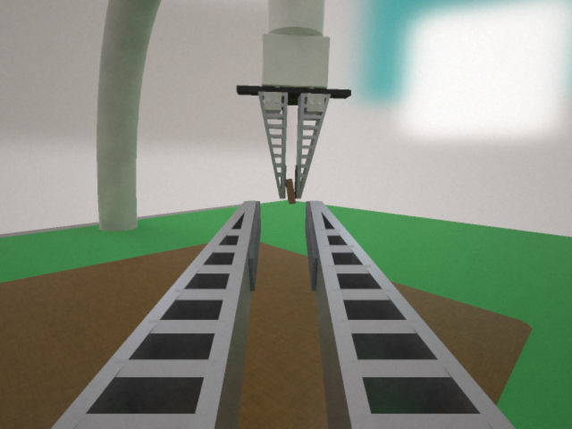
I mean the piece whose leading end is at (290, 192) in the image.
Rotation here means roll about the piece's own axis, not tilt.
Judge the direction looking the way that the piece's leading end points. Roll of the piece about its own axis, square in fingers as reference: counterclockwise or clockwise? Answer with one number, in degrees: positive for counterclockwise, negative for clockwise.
-10
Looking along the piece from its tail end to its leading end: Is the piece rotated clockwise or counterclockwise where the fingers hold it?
Clockwise
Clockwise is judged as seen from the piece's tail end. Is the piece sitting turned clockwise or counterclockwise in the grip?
Clockwise
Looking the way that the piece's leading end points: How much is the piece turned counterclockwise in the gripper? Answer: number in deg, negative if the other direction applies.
-10
